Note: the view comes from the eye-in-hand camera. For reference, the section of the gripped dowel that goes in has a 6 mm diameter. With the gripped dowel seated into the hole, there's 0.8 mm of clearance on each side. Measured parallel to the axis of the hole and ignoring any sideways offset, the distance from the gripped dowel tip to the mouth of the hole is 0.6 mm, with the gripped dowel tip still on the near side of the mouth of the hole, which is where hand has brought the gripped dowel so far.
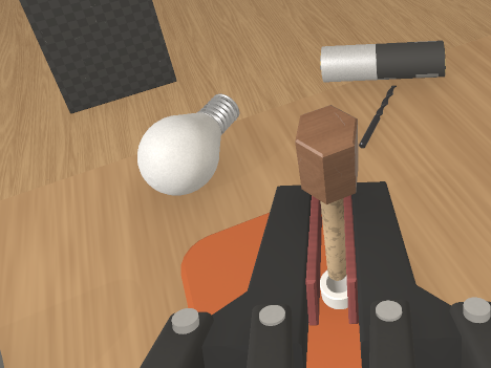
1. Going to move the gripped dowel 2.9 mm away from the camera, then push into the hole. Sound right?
No. That move goes the wrong way. Swing the gripped dowel's top 2 degrees left and 10 degrees away from the camera, pivoting on its lower end. Move the gripped dowel 2.9 mm towards the camera. Then push it straight in.
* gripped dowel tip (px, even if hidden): (337, 272)
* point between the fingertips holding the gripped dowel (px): (332, 201)
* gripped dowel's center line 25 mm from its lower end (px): (334, 229)
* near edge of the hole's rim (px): (340, 292)
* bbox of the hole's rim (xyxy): [326, 270, 351, 292]
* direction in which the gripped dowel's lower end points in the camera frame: [0.05, 0.73, 0.68]
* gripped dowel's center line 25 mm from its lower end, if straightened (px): (329, 216)
